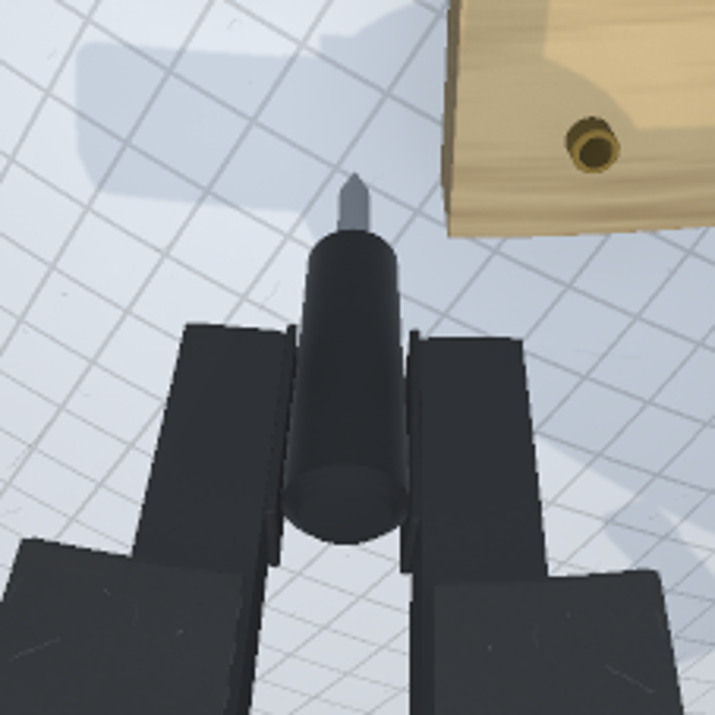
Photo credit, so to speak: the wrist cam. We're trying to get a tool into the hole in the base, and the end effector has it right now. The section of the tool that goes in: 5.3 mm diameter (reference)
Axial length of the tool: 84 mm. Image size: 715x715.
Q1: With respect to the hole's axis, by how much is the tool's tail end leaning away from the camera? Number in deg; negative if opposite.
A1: 2
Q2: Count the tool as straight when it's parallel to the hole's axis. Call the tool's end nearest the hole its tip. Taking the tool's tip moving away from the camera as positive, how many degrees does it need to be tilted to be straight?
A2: 2°
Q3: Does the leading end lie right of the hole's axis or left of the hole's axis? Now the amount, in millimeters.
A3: Left, 44.4 mm
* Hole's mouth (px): (596, 152)
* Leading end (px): (354, 174)
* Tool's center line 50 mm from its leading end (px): (350, 337)
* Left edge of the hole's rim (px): (579, 157)
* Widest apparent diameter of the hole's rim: 35 px
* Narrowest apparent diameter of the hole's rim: 30 px
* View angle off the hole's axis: 28 deg
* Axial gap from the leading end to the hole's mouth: 0.2 mm
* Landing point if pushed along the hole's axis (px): (354, 173)
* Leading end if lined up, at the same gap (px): (596, 153)
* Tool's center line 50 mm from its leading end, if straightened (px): (342, 328)
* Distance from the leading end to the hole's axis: 45.0 mm
